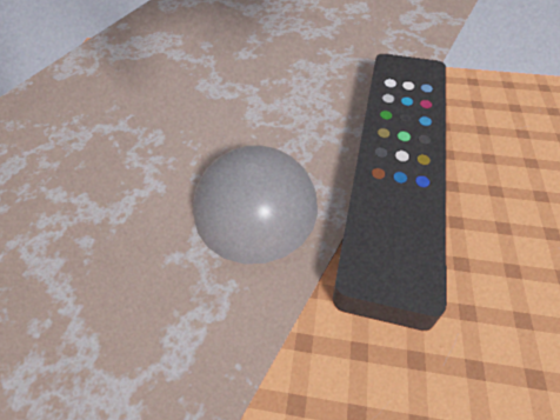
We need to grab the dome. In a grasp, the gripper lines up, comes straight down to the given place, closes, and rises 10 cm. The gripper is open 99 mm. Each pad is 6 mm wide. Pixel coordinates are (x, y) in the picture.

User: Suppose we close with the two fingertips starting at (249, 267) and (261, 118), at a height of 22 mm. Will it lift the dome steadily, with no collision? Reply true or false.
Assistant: false
